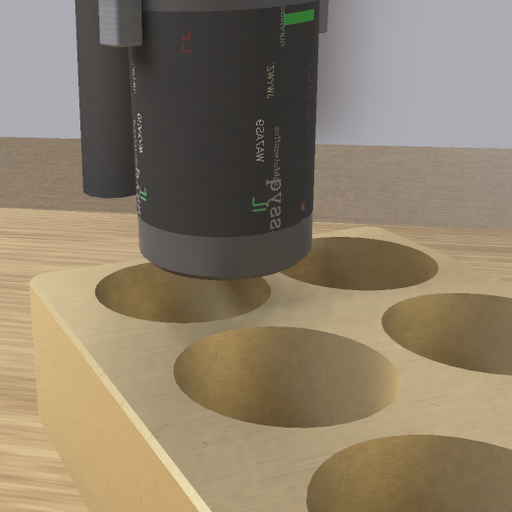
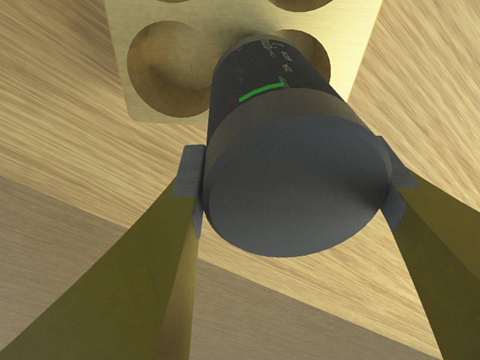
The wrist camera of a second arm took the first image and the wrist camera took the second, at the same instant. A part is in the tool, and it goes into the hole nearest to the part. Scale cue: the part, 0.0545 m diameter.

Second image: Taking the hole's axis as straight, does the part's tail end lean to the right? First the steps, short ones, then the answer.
Leading end at (259, 87)
50 mm back along its center line: (273, 130)
If it were straight, that would be at (267, 134)
The difference has a component of 6.7 px to the right
At about 2.41 px/mm, that's 6.7 / 2.41 = 2.8 mm
Its tail end leans asin(2.8 / 50) = 3° that way, so its leading end points to the left
Answer: Yes

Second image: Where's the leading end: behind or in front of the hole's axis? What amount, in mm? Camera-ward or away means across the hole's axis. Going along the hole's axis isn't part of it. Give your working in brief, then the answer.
The second image: leading end at (259, 87), hole at (283, 81)
The first image: leading end at (224, 249), hole at (182, 288)
Let g be the gap along the axis, d the offset away from the second image's camera, and s the offset to the right in the second image
s ≈ -13.6 mm
In the second image it looks -2.2 mm out along the axis: 0.39 g + 0.92 d + 0.09 s = -2.2
In the first image it looks 12.6 mm out along the axis: 0.93 g + 0.25 d - 0.26 s = 12.6
Solving: g = 11.3 mm, d = -5.9 mm
Answer: In front, 5.9 mm

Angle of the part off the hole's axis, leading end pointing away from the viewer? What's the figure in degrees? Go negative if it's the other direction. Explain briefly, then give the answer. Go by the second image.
If it were straight, the part would be seen about 22° from end-on
It's seen about 21° from end-on
Its tail end leans 22 - 21 = 1° toward the viewer, so its leading end points away from the viewer
Answer: 1

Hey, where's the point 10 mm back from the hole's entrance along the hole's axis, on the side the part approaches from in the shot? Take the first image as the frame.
(182, 258)

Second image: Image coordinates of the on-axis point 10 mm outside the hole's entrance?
(285, 88)

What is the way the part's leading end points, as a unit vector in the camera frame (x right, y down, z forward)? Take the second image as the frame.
[-0.04, -0.63, 0.78]

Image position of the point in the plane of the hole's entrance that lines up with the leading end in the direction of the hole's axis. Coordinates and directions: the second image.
(258, 79)

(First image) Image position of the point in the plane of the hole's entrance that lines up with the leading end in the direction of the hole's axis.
(224, 281)
